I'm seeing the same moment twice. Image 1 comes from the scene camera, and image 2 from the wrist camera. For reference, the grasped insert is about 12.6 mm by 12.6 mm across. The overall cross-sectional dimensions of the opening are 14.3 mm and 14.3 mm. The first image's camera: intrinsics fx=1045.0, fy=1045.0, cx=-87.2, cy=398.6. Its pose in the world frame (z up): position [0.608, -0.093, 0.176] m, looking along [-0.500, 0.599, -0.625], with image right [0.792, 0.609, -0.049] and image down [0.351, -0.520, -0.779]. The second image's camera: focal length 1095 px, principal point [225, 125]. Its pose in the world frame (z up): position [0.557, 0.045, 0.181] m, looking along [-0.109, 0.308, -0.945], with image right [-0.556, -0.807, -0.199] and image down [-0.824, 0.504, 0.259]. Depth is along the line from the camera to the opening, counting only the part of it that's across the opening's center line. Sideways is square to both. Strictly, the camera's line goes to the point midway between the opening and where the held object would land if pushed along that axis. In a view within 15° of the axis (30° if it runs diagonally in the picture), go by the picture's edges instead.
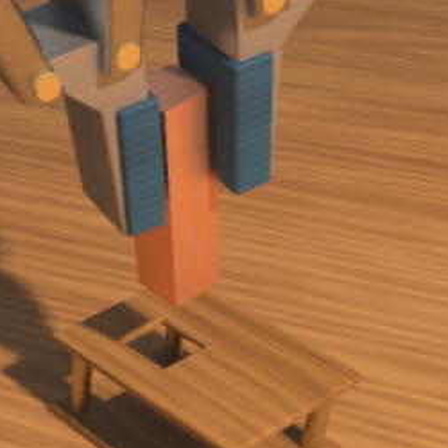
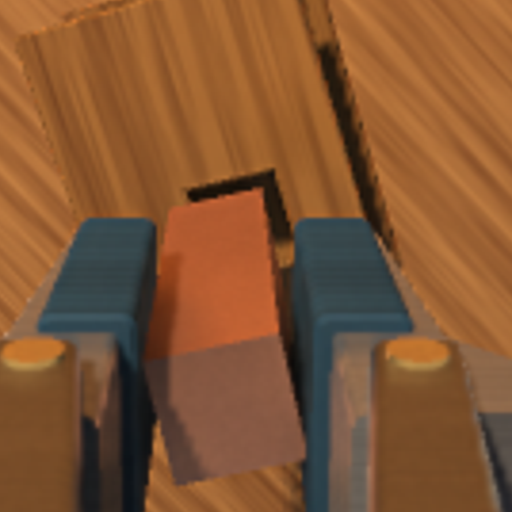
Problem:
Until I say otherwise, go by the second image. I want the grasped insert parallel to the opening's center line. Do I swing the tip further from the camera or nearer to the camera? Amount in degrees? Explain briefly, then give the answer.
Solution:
Tip at [226, 241]
30 mm back along its center line: [226, 328]
If it were straight, that would be at [171, 341]
The difference has a component of 34.8 px nearer to the camera
At about 8.21 px/mm, that's 34.8 / 8.21 = 4.2 mm
Its tail end leans asin(4.2 / 30) = 8° that way, so its tip points further from the camera
Final answer: Nearer, 8°
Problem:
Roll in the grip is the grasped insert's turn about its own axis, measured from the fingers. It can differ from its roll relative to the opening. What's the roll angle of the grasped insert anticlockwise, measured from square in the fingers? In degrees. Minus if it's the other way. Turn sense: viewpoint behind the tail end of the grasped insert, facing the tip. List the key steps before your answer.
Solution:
Across its tip, its midline runs from [180, 251] to [271, 231]
Square in the fingers, that would run from [179, 241] to [272, 241]
So it's rolled about 13° anticlockwise
Final answer: 13
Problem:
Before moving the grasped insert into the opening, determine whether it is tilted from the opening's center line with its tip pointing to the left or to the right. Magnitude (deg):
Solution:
Left, 9°
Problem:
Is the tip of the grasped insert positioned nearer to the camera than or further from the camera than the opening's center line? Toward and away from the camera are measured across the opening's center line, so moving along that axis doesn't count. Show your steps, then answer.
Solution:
The second image: tip at [226, 241], opening at [242, 226]
The first image: tip at [178, 281], opening at [163, 341]
Let g be the gap along the axis, d the offset away from the second image's camera, and s the offset to the right in the second image
s ≈ -1.0 mm
In the second image it looks 2.8 mm out along the axis: 0.39 g + 0.92 d + 0.01 s = 2.8
In the first image it looks 13.7 mm out along the axis: 0.82 g + 0.57 d - 0.06 s = 13.7
Solving: g = 20.6 mm, d = -5.7 mm
Final answer: Nearer
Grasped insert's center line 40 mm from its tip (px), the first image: [170, 129]
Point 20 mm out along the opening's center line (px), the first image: [172, 271]
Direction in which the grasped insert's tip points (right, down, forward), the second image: [0.00, -0.21, 0.98]
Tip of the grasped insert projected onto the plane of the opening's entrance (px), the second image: [252, 193]
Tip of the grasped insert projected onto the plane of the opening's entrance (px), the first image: [169, 355]
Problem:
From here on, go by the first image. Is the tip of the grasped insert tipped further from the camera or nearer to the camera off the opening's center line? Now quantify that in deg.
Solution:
Further, 9°
